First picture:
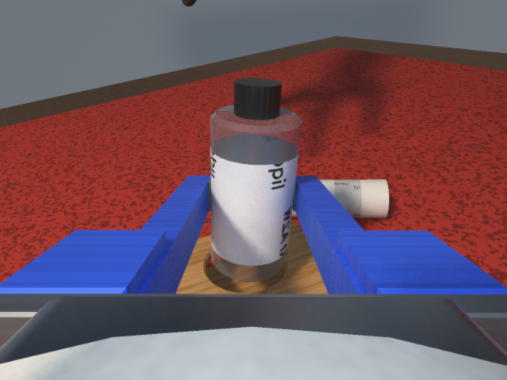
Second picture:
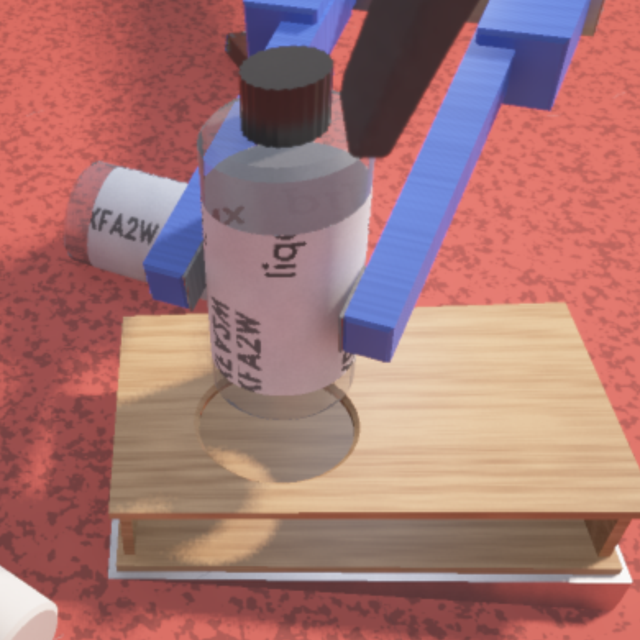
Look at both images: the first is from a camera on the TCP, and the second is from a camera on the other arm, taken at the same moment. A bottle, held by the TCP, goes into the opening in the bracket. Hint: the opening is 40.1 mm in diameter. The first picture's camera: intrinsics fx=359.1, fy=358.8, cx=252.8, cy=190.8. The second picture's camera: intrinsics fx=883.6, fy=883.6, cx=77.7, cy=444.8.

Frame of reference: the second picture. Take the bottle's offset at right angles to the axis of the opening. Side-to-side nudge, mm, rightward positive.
-0.8 mm
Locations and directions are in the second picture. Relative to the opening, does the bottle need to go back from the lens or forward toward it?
Forward toward the lens, 8.3 mm.
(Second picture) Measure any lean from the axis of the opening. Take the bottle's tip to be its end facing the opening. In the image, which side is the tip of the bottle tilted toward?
Right
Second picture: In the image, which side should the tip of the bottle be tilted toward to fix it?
Left
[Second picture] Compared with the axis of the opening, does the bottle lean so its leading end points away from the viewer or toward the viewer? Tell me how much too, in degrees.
away, 1°
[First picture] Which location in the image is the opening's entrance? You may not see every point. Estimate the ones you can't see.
(245, 262)
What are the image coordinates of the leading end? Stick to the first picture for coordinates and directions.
(248, 259)
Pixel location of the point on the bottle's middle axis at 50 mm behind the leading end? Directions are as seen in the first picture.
(254, 162)
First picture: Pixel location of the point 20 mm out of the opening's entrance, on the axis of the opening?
(245, 230)
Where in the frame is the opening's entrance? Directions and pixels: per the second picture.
(275, 421)
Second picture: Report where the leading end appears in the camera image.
(282, 375)
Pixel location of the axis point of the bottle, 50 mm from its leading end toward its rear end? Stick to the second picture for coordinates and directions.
(284, 211)
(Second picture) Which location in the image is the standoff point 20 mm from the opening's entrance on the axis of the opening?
(280, 365)
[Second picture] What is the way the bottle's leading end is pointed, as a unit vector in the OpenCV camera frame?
[0.16, 0.66, 0.73]
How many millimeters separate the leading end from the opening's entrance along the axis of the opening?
8.8 mm
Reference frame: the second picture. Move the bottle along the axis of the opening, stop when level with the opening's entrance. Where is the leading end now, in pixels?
(280, 399)
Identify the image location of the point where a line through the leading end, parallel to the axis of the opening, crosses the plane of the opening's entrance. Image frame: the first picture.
(249, 273)
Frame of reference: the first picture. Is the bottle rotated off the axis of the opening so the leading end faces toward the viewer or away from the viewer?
toward
